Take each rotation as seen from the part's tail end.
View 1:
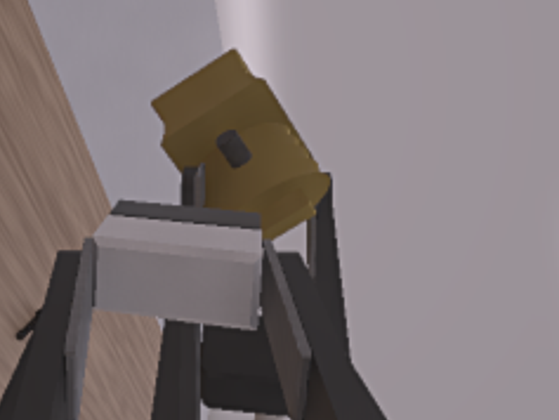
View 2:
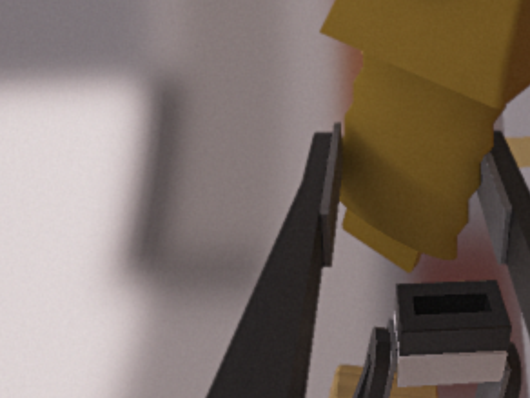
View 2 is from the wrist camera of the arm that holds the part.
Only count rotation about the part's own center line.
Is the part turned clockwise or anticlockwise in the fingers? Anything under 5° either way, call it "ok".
Clockwise

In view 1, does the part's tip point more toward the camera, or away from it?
Toward

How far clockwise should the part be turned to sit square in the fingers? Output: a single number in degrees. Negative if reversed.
-31
